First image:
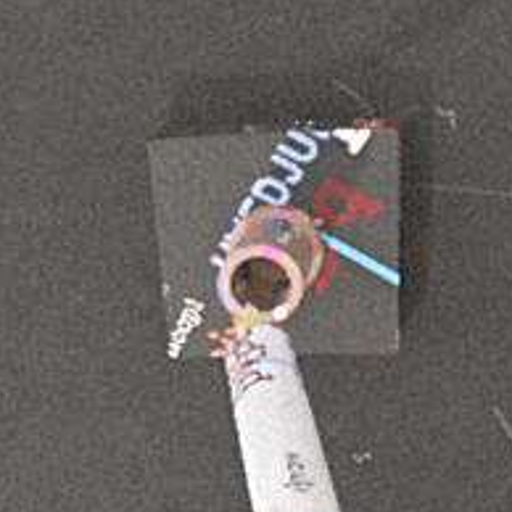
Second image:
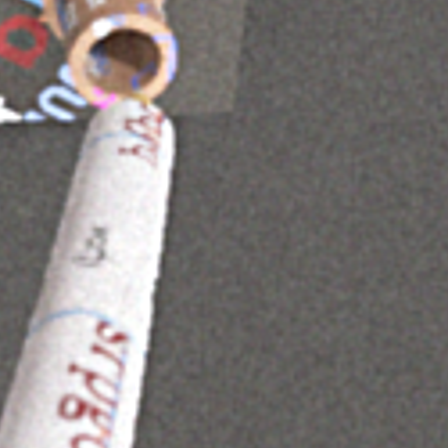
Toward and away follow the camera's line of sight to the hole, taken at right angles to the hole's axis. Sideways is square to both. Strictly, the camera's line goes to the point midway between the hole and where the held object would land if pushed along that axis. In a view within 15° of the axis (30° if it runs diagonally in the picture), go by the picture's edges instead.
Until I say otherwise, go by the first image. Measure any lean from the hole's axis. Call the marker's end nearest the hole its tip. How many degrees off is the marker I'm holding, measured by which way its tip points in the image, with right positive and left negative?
-17°
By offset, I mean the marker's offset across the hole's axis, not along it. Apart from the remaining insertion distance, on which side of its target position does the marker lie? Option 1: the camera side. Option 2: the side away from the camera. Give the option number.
2
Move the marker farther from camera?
No
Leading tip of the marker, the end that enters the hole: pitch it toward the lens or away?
Away
